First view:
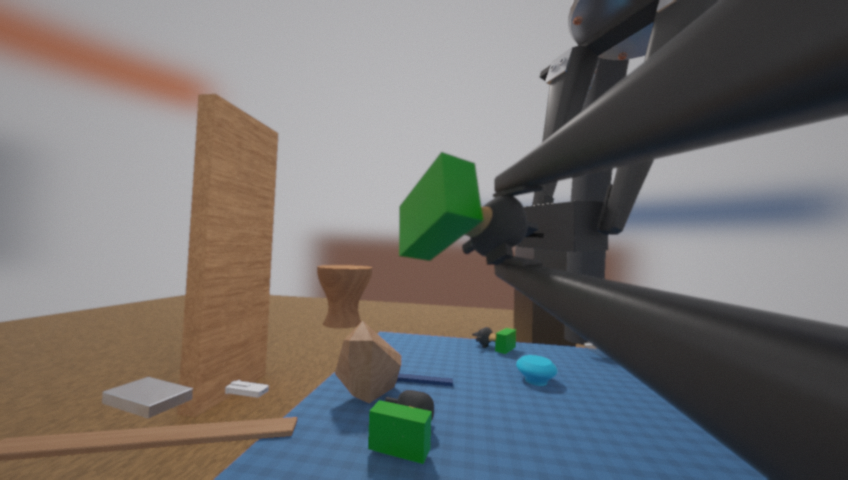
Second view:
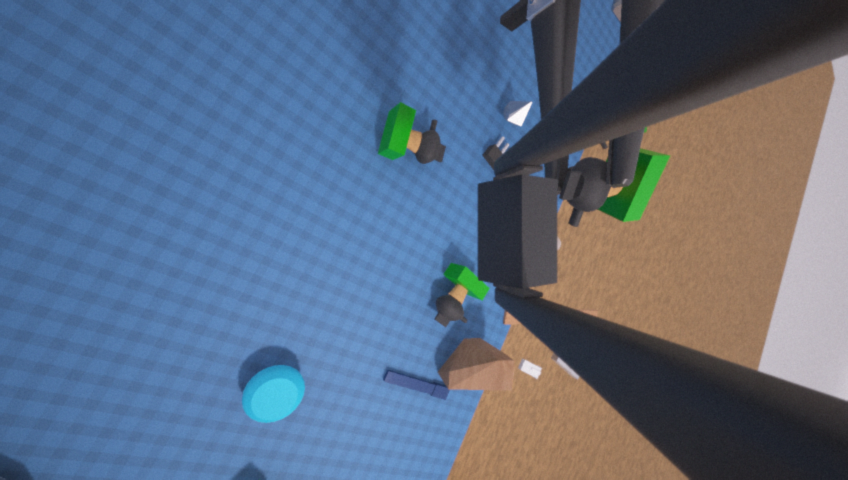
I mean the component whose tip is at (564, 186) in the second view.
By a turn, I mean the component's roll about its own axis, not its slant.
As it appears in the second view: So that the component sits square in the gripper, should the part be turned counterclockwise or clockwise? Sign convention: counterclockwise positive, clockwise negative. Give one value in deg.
26
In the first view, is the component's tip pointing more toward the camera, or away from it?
away
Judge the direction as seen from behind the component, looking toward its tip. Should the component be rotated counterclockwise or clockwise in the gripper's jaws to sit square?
clockwise
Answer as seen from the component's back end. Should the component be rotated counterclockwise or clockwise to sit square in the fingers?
clockwise
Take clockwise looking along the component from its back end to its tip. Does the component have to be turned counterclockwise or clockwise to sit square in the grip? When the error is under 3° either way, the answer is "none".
clockwise
